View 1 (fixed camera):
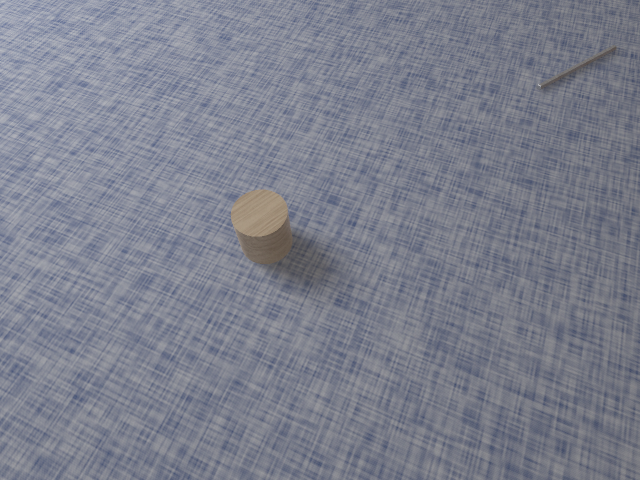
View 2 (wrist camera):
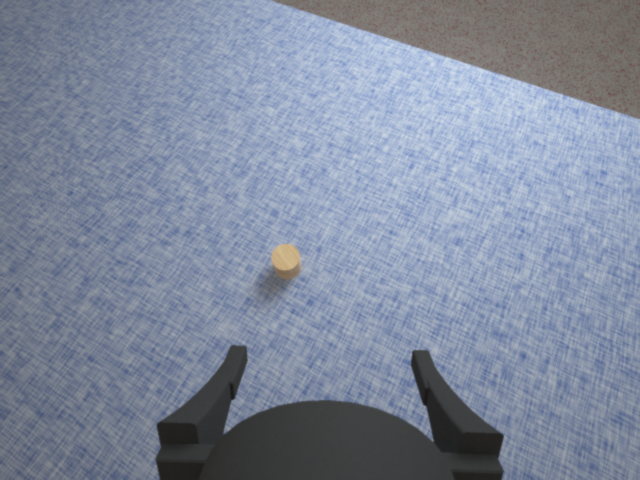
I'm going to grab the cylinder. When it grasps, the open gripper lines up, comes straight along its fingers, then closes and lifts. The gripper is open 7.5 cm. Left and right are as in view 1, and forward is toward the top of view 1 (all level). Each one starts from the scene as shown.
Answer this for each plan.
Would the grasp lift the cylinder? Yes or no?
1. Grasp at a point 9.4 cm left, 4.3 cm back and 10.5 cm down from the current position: Yes
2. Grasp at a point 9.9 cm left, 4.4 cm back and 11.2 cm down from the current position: Yes
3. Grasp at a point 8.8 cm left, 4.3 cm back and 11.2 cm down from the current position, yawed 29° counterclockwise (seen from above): Yes
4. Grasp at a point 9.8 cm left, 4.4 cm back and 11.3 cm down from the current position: Yes
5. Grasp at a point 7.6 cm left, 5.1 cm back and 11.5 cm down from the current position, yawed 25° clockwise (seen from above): No
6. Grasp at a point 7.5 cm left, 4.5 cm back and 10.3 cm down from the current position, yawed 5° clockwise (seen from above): No
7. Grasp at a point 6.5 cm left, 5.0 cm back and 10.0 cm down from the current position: No
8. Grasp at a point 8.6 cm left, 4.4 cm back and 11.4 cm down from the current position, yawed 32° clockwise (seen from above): Yes
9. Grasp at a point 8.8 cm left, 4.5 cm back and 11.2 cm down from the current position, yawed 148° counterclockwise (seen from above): Yes
